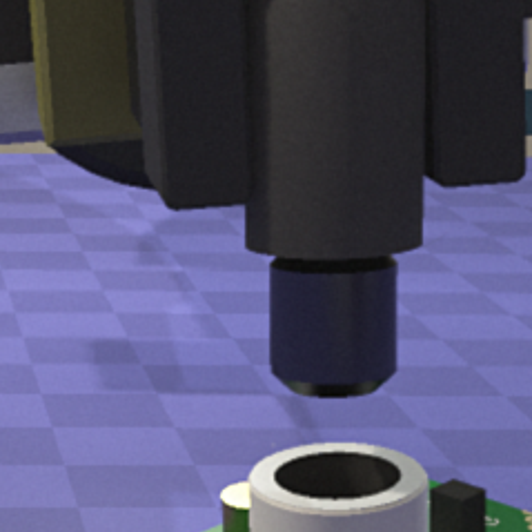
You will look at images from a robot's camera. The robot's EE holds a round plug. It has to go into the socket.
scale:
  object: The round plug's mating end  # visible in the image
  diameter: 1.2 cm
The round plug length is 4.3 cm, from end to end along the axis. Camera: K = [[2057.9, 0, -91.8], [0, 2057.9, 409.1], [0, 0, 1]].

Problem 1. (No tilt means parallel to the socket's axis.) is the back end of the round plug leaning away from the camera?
yes
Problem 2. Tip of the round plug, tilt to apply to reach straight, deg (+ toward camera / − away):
-7.4°
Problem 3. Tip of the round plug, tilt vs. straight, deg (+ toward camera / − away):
7.4°
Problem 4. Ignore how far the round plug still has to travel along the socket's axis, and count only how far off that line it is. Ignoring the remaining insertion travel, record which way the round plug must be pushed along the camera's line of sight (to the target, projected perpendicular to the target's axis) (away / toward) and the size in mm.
Toward, 0.9 mm
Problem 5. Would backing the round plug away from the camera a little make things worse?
Yes
